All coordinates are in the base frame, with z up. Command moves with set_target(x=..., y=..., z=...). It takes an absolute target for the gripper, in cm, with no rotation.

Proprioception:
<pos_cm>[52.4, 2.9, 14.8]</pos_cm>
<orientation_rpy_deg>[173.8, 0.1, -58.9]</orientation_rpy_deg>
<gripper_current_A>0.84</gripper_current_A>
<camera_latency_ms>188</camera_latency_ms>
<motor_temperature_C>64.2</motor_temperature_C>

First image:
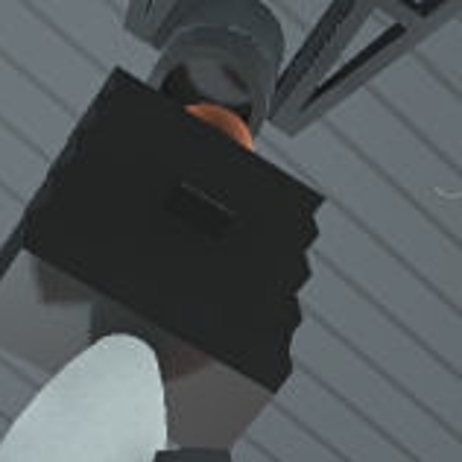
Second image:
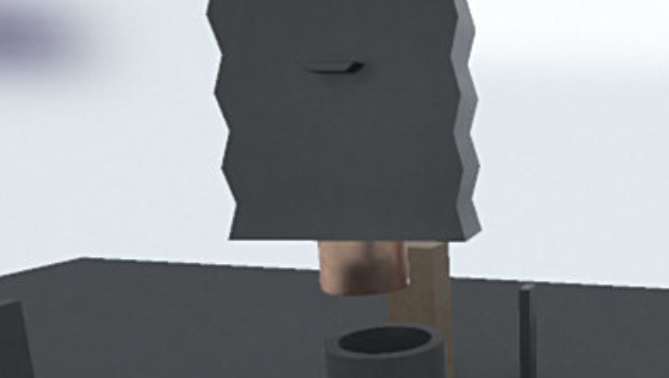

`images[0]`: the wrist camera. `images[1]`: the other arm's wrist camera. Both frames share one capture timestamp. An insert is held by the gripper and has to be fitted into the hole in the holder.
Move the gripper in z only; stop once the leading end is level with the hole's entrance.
set_target(x=52.4, y=2.9, z=14.1)
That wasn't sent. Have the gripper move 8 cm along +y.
set_target(x=52.4, y=10.9, z=14.8)
